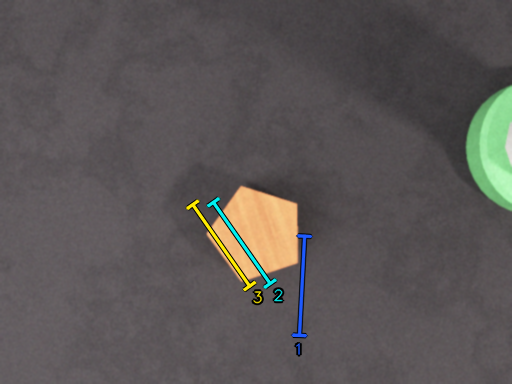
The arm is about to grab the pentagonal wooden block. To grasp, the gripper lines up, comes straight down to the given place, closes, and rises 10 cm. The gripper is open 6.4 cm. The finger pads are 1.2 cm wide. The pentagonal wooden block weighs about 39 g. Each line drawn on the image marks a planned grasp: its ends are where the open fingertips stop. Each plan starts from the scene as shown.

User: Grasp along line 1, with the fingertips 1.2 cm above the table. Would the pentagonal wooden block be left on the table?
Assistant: Yes

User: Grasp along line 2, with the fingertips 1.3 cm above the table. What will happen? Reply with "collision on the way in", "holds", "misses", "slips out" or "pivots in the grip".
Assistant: holds
